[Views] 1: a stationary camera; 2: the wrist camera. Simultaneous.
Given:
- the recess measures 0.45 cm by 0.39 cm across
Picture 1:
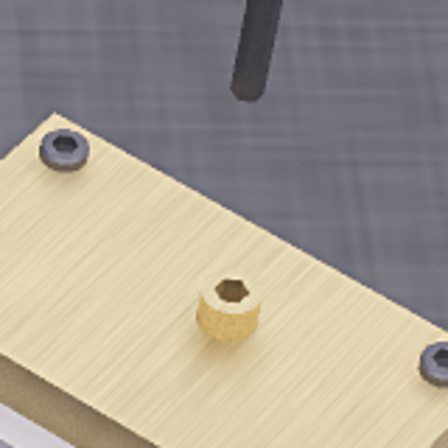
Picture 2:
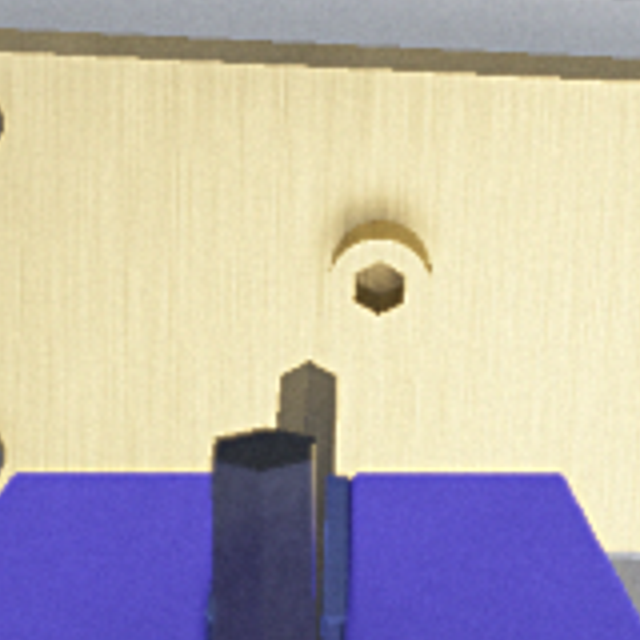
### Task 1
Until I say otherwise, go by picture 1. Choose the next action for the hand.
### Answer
Roll the gripped hex key 2 degrees clockwise, as seen from its rear end. Shift the gripped hex key 1.9 mm right and 4.2 mm toward the camera. Then push it straight in.
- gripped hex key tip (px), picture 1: [246, 92]
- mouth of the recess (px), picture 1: [231, 290]
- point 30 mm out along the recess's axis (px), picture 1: [260, 110]
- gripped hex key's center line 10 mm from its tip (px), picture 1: [259, 29]
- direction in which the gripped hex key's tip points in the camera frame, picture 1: [-0.09, 0.59, 0.80]
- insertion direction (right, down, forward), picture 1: [-0.06, 0.61, 0.79]
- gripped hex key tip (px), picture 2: [309, 388]
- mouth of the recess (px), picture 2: [379, 288]
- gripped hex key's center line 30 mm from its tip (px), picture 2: [294, 610]
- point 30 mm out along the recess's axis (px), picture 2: [364, 442]
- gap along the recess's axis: 28.6 mm
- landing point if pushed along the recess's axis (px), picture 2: [332, 250]
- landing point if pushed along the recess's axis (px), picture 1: [220, 264]
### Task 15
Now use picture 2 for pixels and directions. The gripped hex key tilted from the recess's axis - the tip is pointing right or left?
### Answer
left
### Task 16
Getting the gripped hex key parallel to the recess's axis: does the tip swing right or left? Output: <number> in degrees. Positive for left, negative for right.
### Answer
-2
